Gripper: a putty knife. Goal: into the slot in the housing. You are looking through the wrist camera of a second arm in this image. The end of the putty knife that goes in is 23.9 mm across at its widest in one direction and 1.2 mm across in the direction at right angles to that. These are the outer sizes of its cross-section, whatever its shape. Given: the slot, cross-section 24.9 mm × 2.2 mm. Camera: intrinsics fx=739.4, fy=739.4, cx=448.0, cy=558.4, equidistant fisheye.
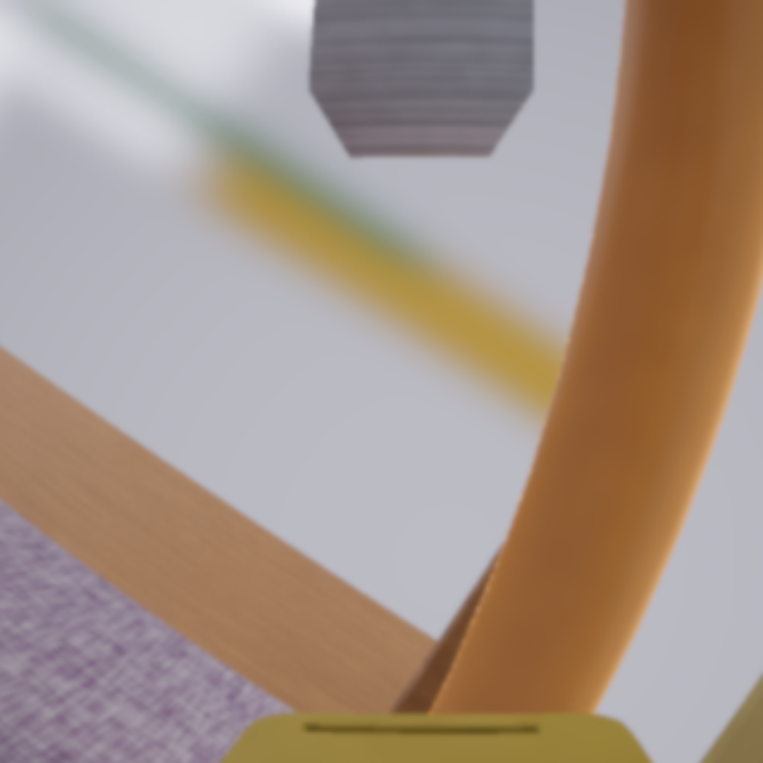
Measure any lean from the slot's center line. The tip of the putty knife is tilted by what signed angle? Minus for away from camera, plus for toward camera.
-9°
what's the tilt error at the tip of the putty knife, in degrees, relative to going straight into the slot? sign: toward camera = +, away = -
-9°
